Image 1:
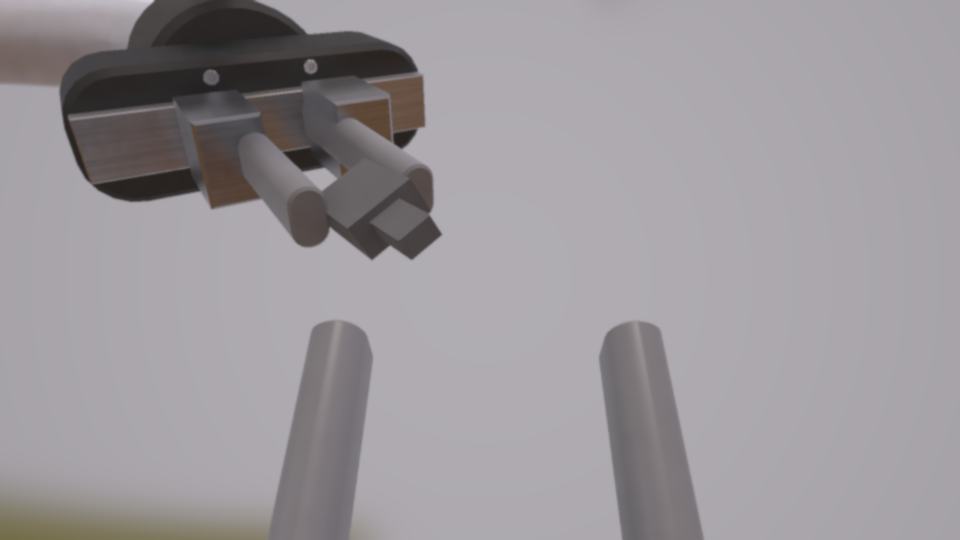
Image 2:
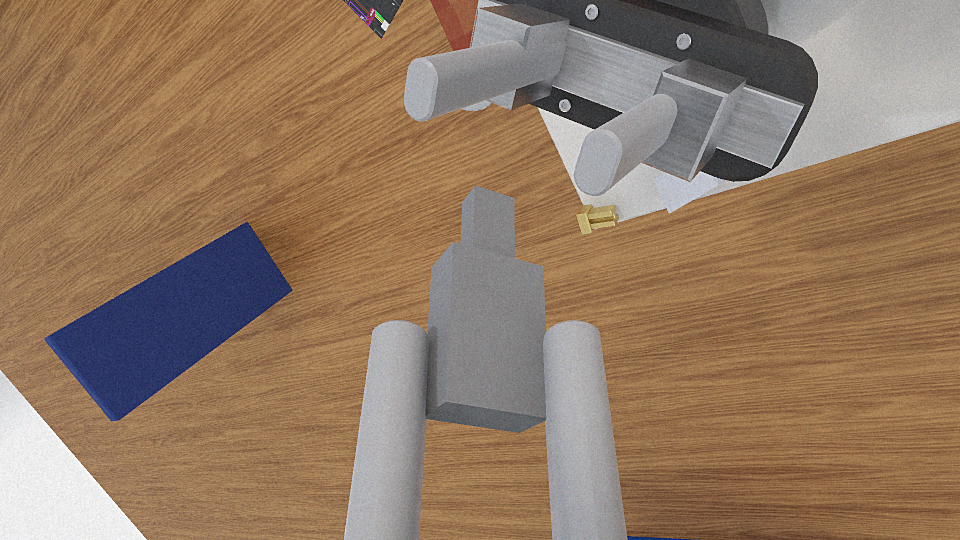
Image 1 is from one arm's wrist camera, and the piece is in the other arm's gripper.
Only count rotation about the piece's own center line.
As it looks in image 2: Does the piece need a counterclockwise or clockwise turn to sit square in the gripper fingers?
Counterclockwise

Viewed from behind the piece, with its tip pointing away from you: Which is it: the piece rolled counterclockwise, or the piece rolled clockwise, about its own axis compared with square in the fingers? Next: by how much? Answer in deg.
27° clockwise

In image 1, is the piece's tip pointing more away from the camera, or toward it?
Toward

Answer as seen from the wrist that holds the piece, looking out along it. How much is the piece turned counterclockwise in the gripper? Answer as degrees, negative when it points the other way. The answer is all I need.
-27
